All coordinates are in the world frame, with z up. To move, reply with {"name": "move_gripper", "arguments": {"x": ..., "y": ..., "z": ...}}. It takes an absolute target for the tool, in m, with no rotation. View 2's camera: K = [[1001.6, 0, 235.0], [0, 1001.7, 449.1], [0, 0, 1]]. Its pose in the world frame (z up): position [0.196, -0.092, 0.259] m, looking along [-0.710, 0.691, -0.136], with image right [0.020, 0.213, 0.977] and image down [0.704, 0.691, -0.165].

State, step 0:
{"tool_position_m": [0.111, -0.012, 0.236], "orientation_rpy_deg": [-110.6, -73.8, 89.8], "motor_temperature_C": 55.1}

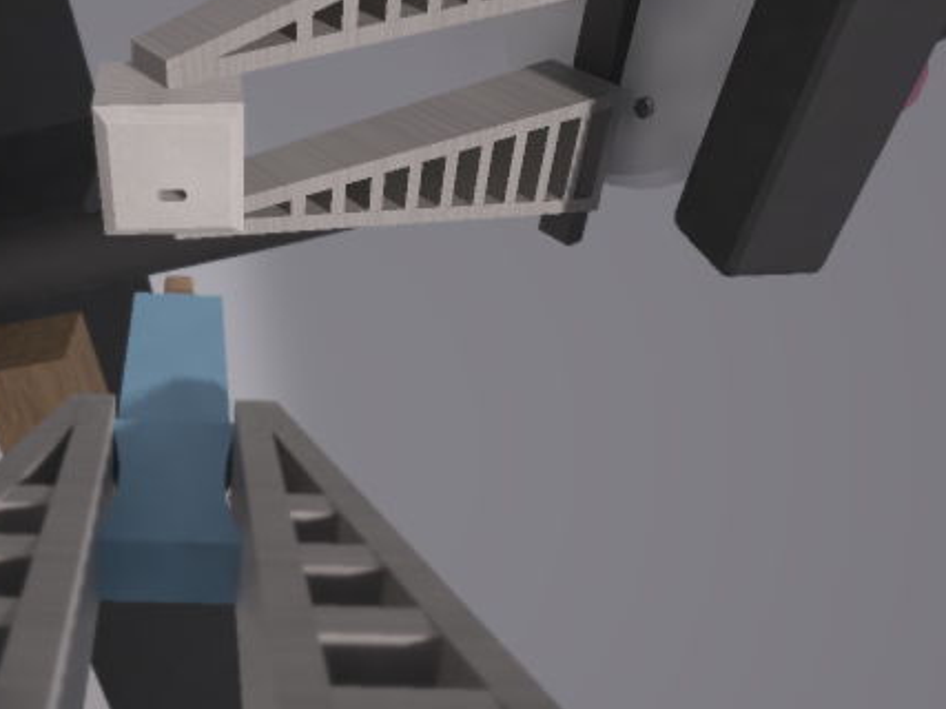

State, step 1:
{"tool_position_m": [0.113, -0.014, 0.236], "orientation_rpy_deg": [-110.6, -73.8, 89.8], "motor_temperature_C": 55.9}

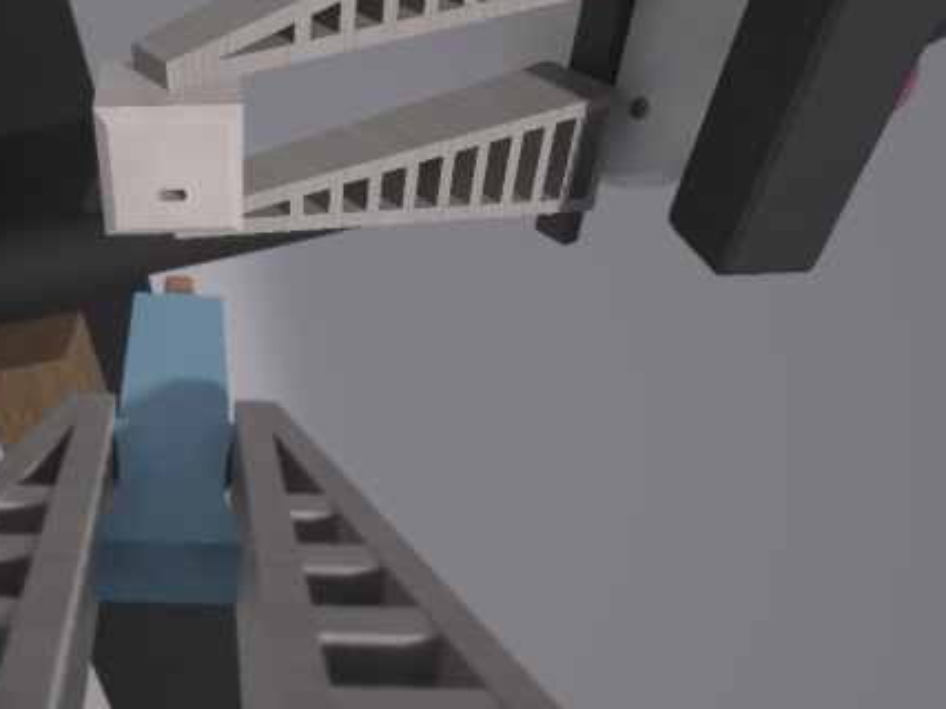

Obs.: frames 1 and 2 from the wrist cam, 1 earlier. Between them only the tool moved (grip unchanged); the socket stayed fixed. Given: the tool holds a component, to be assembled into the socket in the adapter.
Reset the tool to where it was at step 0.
{"name": "move_gripper", "arguments": {"x": 0.111, "y": -0.012, "z": 0.236}}
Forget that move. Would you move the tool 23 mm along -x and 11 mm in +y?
{"name": "move_gripper", "arguments": {"x": 0.090, "y": -0.003, "z": 0.236}}
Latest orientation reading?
[-110.6, -73.8, 89.8]
